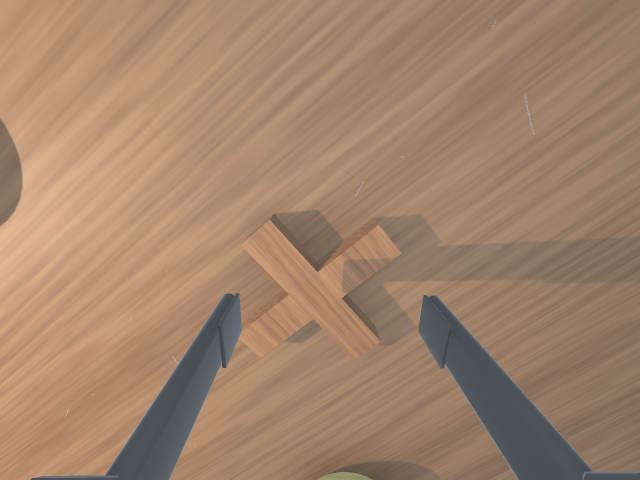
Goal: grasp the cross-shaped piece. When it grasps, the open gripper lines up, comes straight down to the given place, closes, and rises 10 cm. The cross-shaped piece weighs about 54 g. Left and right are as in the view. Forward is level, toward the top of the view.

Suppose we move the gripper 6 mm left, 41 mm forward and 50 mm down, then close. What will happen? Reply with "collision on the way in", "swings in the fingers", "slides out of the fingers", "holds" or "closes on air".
slides out of the fingers

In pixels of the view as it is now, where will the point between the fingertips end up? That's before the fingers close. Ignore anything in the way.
[318, 213]
